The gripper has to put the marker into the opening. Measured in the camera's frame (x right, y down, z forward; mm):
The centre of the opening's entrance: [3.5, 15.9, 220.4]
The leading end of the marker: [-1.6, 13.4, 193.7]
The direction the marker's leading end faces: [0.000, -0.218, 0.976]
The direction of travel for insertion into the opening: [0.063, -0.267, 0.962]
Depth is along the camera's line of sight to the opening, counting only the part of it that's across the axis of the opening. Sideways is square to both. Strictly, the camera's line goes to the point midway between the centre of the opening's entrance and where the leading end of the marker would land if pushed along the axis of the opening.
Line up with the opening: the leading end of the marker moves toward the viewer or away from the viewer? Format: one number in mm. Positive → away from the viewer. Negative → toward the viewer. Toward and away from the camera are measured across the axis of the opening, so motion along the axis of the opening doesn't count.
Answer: 9

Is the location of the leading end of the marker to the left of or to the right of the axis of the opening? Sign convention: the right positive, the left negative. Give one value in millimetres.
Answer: -5

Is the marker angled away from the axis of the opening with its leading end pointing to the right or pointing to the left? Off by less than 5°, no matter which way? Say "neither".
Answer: neither

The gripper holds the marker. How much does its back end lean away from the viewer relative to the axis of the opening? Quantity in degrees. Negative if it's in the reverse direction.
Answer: -3
